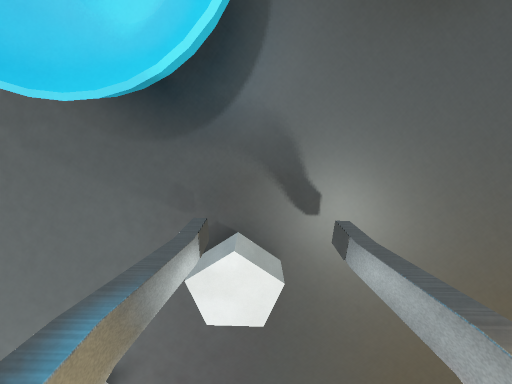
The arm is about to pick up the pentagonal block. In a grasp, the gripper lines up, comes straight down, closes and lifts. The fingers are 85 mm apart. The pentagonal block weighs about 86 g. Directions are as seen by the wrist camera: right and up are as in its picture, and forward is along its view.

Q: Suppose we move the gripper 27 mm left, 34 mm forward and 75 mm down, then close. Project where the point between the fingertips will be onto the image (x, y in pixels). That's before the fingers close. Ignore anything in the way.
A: (236, 308)

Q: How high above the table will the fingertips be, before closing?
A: 14 mm

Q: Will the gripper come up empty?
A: No.
